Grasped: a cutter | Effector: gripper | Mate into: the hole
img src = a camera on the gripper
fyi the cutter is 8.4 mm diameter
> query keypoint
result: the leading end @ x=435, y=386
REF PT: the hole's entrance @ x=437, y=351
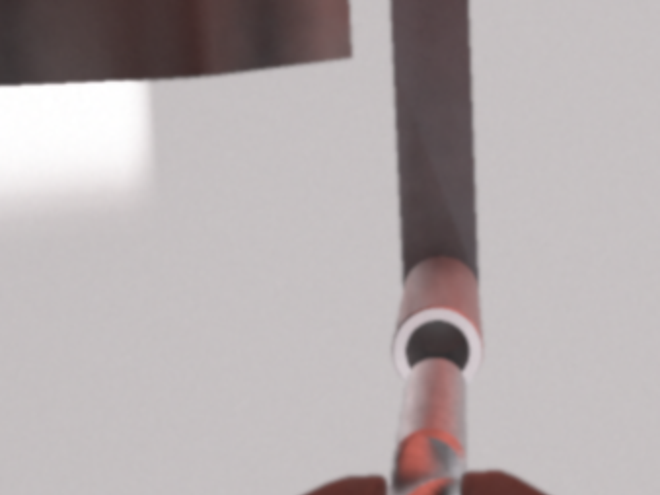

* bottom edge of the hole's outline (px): x=437, y=383
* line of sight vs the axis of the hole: 14°
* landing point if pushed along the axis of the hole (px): x=437, y=351
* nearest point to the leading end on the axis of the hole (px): x=435, y=386
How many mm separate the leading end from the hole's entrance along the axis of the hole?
Unclear from nearly end-on: roughly 4 to 26 mm. A side view would help.
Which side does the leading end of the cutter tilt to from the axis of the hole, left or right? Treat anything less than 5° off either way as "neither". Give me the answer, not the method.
neither
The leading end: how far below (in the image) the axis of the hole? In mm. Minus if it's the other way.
0
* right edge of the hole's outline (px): x=470, y=351
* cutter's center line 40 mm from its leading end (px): x=428, y=482
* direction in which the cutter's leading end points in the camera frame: [-0.03, -0.15, 0.99]
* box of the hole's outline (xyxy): [405, 319, 470, 383]
